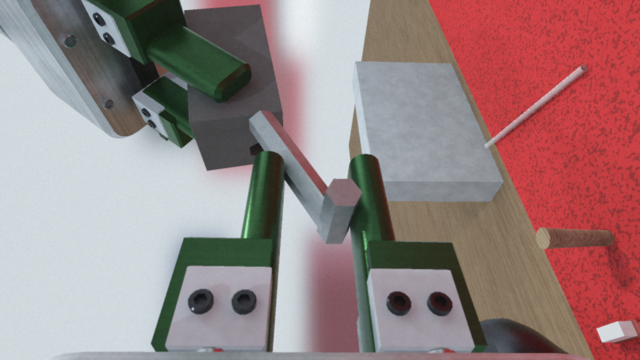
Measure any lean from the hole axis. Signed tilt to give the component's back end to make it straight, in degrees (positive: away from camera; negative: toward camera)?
+2°
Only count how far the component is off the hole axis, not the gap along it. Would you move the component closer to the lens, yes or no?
No
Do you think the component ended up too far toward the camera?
Yes
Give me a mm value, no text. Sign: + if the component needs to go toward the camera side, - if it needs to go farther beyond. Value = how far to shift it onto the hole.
-21.7
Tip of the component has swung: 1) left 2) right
1
